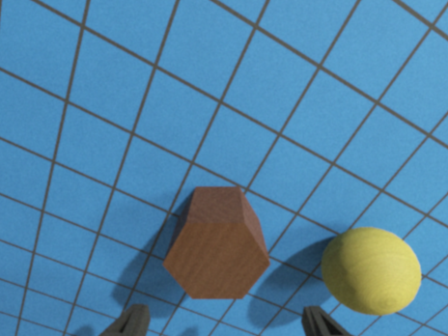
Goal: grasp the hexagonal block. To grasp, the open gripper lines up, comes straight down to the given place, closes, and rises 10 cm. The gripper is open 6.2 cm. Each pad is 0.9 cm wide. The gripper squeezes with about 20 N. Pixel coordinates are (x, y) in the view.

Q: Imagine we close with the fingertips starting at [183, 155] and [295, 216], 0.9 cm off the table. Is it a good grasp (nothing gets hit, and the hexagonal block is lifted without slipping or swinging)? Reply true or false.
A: false
